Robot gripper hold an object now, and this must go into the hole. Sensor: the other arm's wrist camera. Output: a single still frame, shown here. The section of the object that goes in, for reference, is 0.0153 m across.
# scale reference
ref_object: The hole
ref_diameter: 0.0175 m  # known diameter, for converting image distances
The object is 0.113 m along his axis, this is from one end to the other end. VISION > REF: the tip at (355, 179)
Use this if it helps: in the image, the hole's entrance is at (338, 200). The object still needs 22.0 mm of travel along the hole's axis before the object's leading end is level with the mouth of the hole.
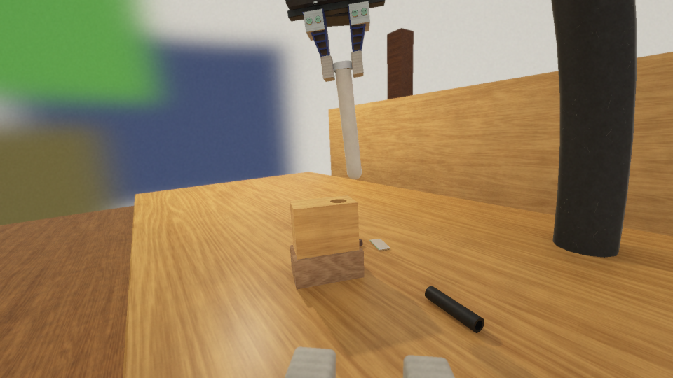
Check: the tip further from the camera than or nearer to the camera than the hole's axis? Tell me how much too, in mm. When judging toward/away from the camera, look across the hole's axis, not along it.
Hard to tell from this view: somewhere between 6.0 mm nearer and 12.0 mm further. A closer look or another angle would help.
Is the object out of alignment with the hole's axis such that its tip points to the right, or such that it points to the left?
Right
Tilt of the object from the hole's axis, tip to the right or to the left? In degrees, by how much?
4.7° right
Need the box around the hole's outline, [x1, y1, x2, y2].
[330, 199, 346, 203]
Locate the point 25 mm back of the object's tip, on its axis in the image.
(352, 155)
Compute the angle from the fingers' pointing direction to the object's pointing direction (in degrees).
0.0
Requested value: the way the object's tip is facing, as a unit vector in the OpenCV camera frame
[0.12, 0.97, 0.22]
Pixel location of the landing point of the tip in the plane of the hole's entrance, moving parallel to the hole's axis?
(355, 199)
